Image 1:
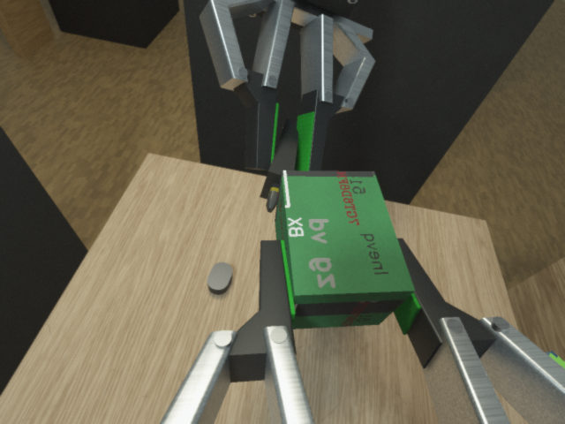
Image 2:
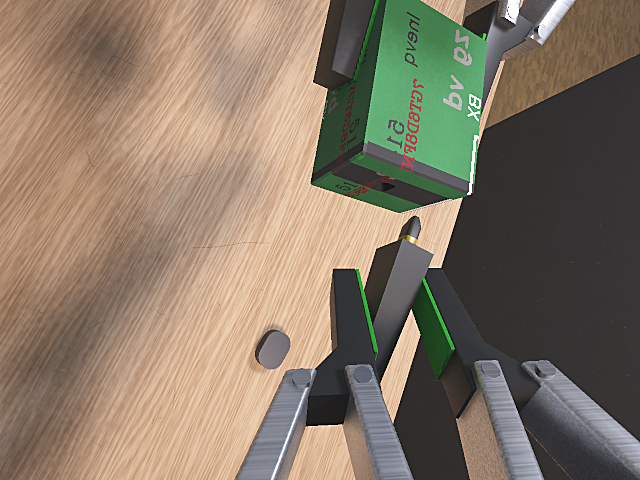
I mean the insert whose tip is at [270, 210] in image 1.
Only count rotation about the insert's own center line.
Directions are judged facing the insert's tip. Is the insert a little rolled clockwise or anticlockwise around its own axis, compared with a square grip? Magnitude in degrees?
11.5° anticlockwise
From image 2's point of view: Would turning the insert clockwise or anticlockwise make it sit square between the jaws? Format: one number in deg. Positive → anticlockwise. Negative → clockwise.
11.5
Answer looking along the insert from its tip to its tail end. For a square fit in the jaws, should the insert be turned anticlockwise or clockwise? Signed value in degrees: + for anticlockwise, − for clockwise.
-11.5
